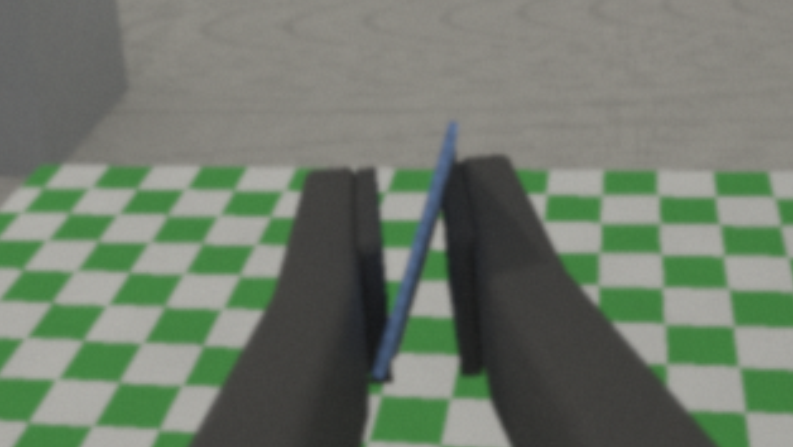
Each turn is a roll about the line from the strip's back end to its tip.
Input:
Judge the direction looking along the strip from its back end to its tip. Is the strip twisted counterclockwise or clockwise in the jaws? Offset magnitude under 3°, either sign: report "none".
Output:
clockwise

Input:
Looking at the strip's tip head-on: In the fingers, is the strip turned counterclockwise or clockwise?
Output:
counterclockwise
